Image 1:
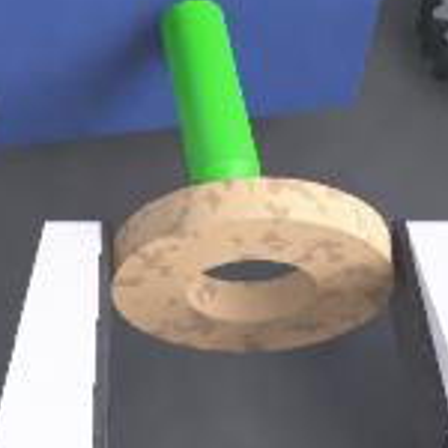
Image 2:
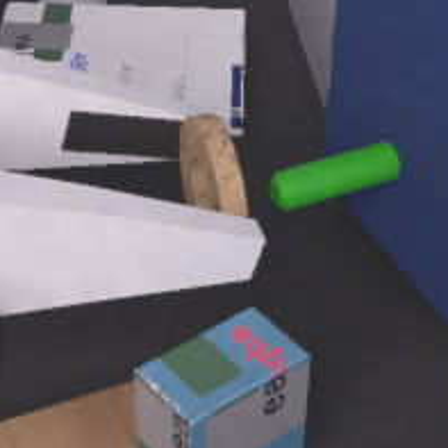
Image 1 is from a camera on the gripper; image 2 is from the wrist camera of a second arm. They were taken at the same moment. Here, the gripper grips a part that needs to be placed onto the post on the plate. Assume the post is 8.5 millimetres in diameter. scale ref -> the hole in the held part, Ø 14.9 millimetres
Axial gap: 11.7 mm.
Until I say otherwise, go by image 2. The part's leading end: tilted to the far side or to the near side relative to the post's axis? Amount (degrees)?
7° to the near side
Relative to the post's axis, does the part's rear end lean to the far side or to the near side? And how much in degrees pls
7° to the far side
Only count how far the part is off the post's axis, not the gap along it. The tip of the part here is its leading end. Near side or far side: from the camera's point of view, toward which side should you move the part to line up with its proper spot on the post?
Far side
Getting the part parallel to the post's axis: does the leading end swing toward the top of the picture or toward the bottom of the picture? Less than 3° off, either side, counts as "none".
Up
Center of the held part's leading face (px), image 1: [249, 252]
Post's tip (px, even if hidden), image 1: [229, 191]
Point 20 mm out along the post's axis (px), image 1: [260, 334]
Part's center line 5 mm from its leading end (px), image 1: [251, 290]
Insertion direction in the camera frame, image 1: [-0.15, -0.85, 0.51]
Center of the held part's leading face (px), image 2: [225, 189]
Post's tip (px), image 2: [275, 193]
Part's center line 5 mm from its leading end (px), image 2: [201, 194]
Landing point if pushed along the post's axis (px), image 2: [276, 175]
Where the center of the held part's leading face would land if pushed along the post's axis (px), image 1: [231, 169]
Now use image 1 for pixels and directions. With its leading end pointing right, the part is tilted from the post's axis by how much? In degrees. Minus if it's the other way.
8
